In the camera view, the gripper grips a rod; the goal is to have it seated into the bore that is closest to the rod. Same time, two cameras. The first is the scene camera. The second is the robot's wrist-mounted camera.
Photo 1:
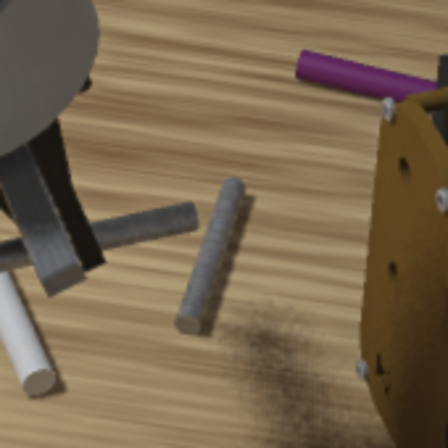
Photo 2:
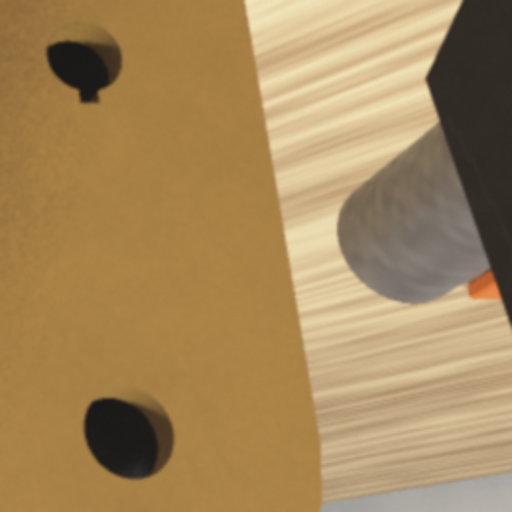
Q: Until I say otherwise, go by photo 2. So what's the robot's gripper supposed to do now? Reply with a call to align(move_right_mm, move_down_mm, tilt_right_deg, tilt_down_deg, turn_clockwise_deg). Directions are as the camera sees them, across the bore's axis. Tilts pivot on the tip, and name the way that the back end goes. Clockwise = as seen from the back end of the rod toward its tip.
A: align(0.0, 0.0, 0, 0, 0)
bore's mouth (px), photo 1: [405, 172]
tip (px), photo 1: [193, 216]
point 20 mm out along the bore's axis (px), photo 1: [327, 188]
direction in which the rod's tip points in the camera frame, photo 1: [0.94, -0.15, 0.31]
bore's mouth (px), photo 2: [128, 432]
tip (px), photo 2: [400, 240]
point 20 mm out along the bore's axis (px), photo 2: [205, 378]
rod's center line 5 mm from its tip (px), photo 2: [440, 212]
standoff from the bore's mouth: 53.7 mm
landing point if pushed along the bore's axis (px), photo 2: [128, 432]
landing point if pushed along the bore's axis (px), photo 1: [405, 172]
